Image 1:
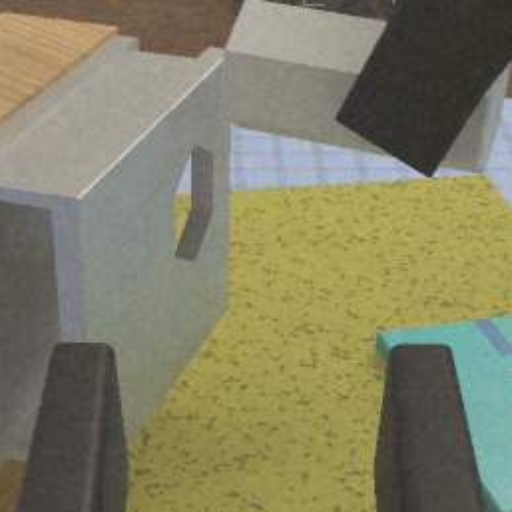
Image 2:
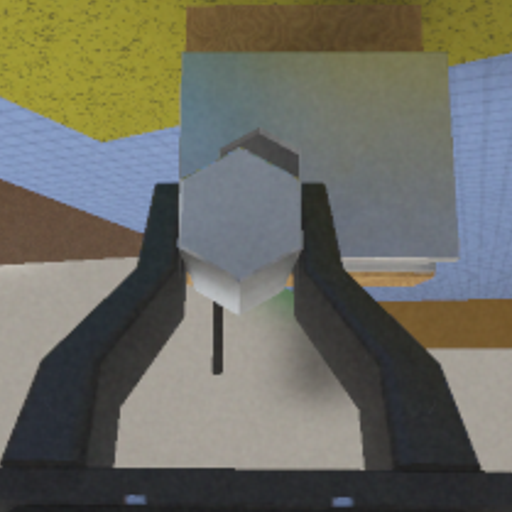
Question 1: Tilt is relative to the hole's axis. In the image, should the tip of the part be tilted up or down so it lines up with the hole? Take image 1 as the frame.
down
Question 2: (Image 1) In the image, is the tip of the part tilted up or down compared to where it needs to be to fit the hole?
up
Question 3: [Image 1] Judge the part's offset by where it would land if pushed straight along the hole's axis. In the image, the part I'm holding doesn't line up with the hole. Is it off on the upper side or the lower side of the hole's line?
upper
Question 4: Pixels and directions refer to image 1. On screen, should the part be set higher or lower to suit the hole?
lower
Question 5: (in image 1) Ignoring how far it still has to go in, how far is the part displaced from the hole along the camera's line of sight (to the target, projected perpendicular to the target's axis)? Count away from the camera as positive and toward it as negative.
-6.9 mm
